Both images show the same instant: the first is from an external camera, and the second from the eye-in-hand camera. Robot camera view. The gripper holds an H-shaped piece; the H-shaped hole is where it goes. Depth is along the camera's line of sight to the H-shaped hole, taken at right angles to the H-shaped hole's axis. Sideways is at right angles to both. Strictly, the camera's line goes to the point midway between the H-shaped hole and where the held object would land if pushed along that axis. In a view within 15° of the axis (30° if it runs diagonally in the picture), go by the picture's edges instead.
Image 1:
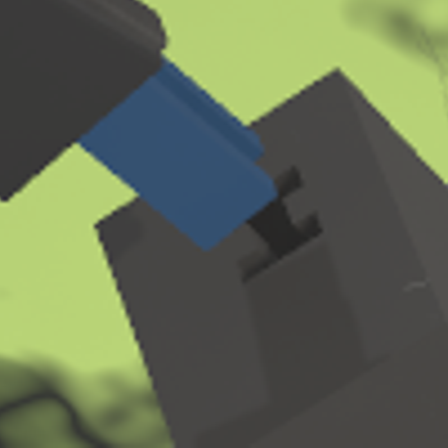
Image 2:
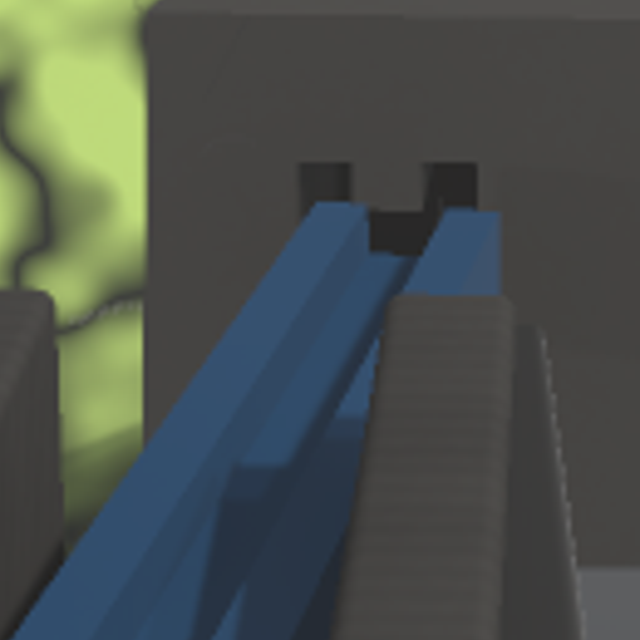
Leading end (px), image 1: [235, 196]
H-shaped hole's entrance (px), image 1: [269, 223]
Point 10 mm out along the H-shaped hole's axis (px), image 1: [220, 173]
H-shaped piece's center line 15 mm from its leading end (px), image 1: [141, 116]
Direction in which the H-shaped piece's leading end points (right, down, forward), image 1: [0.67, 0.62, 0.41]
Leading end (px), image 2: [410, 290]
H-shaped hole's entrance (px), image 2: [386, 251]
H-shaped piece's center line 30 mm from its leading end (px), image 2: [255, 577]
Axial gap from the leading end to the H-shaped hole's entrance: 8.0 mm
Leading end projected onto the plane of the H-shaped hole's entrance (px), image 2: [419, 252]
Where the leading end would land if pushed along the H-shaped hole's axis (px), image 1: [274, 236]
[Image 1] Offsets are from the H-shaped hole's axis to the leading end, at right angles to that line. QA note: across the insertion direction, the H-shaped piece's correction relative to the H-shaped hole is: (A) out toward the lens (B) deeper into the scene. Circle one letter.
B
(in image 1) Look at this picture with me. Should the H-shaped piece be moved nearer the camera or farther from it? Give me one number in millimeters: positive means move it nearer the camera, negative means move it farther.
-1.8 mm
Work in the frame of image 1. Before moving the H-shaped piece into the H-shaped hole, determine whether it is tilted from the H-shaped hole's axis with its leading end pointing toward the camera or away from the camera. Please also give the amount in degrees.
Toward, 10.1°
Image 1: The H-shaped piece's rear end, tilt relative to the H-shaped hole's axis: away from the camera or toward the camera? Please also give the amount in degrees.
Away, 10.1°
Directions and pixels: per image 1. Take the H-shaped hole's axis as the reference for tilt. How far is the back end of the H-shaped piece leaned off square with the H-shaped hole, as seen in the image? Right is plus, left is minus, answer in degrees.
-4.8°
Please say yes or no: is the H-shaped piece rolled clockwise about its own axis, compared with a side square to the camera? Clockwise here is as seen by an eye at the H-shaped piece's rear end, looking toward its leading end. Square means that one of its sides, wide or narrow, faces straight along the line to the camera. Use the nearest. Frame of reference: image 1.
Yes
